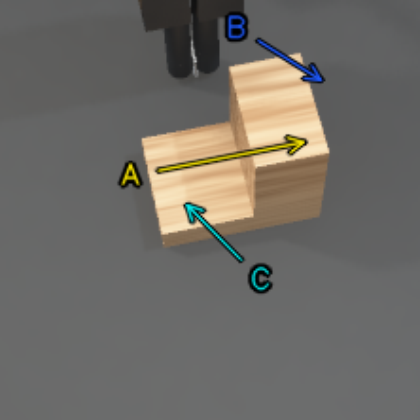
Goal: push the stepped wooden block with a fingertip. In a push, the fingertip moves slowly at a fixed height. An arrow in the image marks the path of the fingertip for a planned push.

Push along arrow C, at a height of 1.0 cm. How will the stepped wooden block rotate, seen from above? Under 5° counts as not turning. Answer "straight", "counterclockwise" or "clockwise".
clockwise
